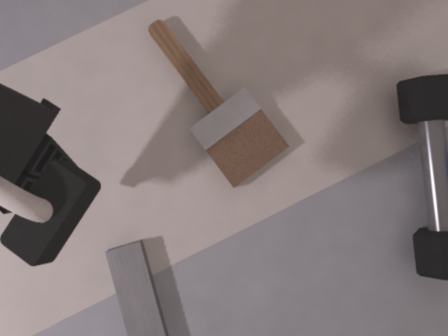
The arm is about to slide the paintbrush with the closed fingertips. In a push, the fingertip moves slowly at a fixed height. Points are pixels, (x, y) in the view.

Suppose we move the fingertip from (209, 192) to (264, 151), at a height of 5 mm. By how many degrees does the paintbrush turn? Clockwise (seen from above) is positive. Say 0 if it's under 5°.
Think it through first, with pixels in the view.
In the view, it goes mostly right.
The center of mass is at (221, 113).
The push's line passes below the center of mass.
Pushing right, below the center of mass, turns it counterclockwise.
Answer: -27
